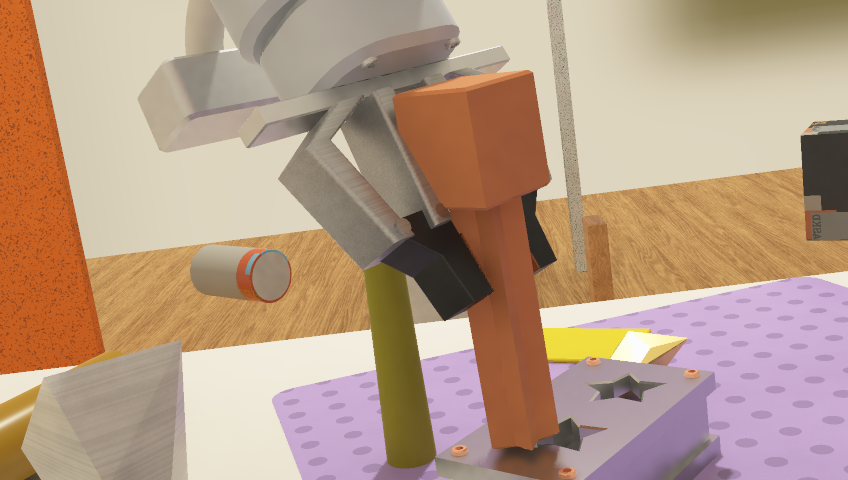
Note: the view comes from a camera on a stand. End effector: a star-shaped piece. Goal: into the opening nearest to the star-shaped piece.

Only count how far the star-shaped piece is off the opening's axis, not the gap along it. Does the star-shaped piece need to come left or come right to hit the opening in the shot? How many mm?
Right, 11.2 mm
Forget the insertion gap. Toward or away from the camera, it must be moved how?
Away from the camera
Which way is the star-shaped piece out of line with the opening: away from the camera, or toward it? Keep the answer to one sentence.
It is out of line toward the camera.
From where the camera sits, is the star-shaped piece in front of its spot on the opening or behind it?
in front
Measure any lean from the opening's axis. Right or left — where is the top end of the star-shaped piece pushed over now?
It is pushed over to the left.
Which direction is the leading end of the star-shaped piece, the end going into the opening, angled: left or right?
right
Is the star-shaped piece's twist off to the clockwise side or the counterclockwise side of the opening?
clockwise
